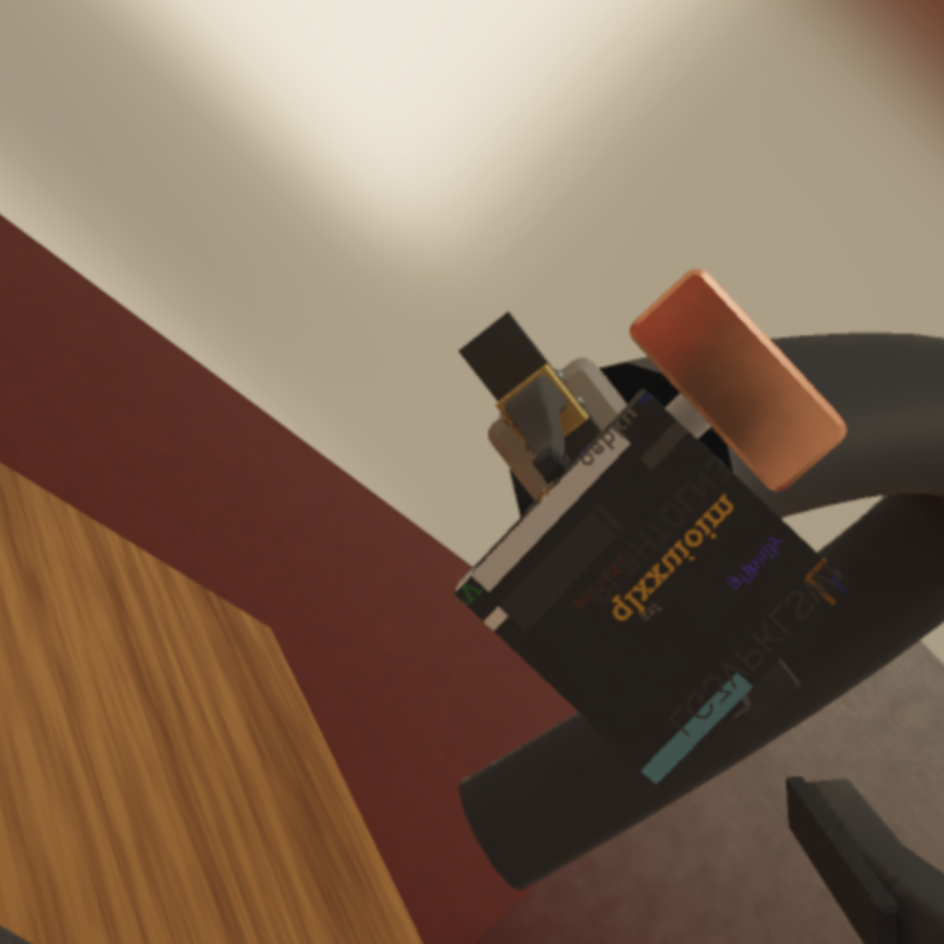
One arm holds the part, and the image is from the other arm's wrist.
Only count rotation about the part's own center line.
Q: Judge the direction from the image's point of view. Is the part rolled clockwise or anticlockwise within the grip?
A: anticlockwise
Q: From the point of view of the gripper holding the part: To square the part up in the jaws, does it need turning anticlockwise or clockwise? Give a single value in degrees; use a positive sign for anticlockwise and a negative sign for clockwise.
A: 8.6
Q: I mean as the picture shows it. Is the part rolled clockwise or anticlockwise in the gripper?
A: anticlockwise
